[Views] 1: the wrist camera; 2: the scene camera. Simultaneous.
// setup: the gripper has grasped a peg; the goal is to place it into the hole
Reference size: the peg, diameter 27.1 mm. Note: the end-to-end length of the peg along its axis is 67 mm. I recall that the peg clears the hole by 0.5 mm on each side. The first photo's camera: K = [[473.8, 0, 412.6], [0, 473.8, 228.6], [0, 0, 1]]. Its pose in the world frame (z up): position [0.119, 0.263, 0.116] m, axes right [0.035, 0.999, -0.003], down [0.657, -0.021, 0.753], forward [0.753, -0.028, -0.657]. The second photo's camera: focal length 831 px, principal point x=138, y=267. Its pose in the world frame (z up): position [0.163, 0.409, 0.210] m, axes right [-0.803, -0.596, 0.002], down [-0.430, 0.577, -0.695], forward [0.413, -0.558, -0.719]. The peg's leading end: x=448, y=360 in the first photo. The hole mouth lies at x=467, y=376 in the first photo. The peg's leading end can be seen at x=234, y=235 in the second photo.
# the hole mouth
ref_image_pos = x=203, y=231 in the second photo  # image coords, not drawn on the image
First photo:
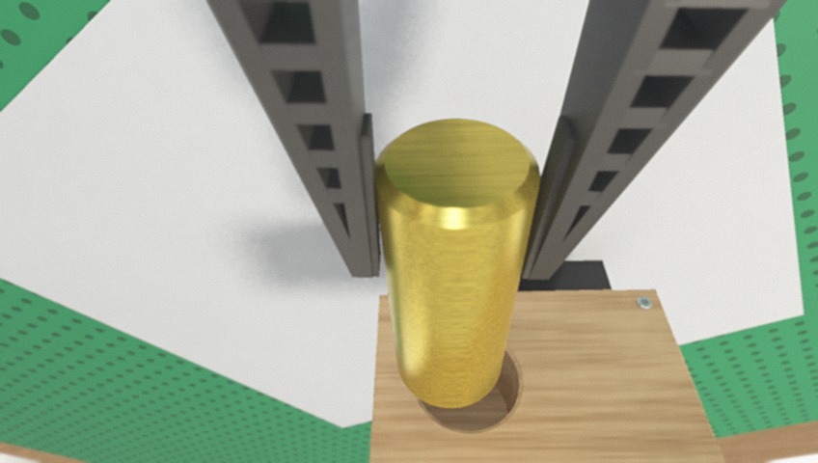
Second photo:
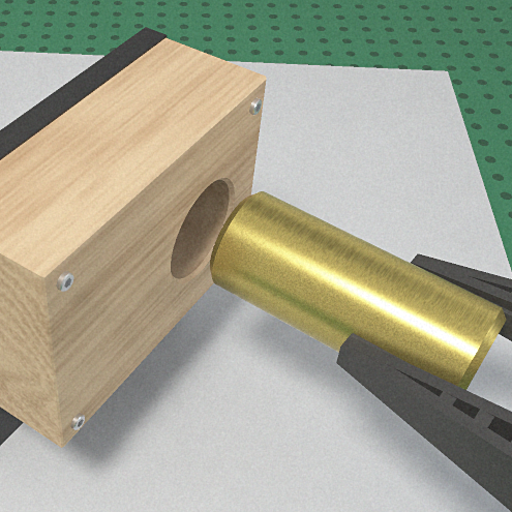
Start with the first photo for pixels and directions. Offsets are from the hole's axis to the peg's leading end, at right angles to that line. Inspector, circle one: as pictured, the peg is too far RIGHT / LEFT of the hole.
Left
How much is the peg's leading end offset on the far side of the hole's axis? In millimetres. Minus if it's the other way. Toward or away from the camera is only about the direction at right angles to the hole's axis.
1
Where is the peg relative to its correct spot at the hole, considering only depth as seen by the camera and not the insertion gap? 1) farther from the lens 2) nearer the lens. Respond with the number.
1
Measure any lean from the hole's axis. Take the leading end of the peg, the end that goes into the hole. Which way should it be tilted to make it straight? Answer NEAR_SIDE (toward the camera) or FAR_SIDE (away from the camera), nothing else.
FAR_SIDE
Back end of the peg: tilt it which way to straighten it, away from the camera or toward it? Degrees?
Toward the camera, 2°
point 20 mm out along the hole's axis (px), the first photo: x=471, y=340
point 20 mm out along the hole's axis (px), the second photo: x=271, y=264
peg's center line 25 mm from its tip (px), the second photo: x=319, y=279
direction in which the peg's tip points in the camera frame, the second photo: [-0.80, -0.46, 0.38]
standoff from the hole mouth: 6 mm
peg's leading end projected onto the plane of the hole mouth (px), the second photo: x=213, y=225
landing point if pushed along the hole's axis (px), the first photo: x=448, y=371
